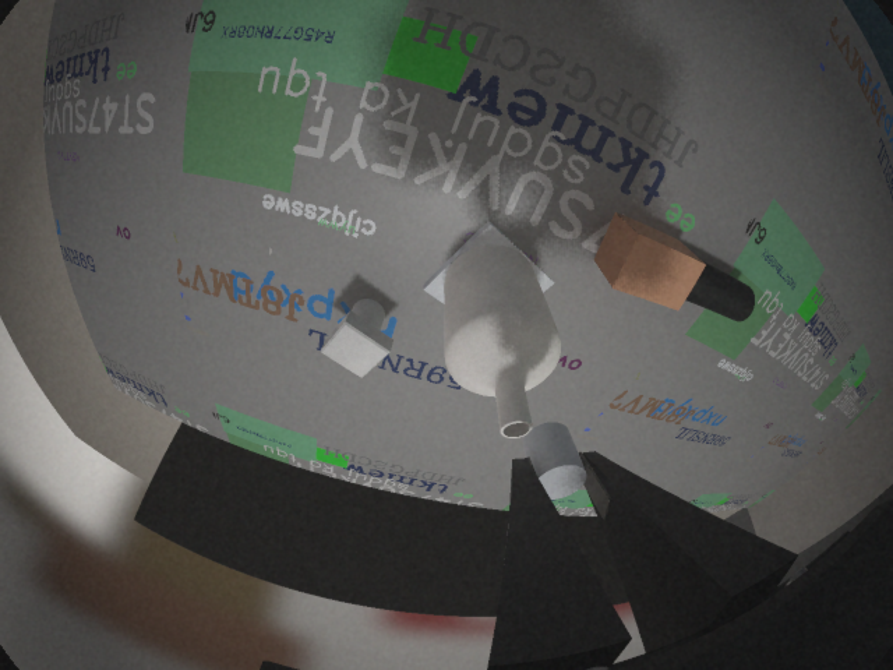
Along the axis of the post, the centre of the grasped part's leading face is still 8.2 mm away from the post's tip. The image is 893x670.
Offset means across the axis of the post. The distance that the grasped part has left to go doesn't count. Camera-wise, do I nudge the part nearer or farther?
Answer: farther
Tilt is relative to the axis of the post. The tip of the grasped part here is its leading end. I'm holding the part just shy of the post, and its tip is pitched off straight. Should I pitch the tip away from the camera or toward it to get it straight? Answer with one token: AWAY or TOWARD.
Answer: TOWARD
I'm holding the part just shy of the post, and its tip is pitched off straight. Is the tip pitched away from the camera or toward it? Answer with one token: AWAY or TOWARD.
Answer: AWAY
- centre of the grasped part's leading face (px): (546, 439)
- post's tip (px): (516, 430)
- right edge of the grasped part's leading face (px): (569, 433)
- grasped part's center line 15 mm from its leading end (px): (557, 474)
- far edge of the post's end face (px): (518, 438)
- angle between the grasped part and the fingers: 14.5°
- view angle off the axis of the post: 59.3°
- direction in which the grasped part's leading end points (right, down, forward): [0.00, -0.44, 0.90]
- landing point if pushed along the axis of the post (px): (542, 418)
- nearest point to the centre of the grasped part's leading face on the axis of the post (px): (519, 450)
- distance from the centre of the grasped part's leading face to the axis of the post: 10 mm
